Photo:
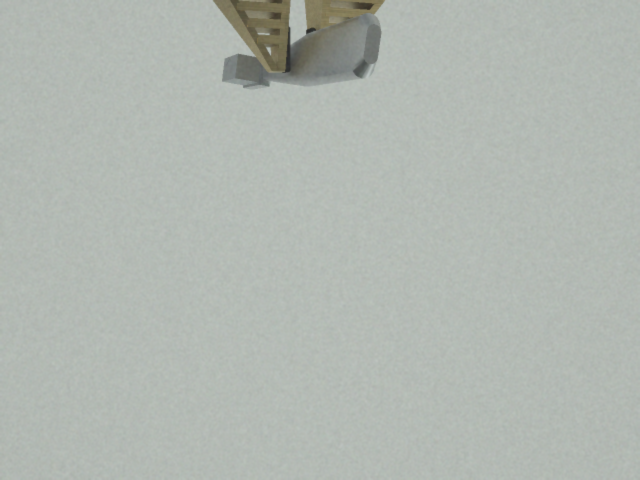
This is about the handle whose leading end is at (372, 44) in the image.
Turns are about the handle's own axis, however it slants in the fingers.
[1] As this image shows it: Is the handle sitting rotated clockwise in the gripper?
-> yes
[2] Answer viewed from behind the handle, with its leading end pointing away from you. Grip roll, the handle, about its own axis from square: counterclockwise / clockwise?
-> counterclockwise
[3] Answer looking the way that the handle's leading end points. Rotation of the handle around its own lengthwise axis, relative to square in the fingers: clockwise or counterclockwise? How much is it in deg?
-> counterclockwise, 8°
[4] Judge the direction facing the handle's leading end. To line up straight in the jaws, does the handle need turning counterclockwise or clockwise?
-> counterclockwise
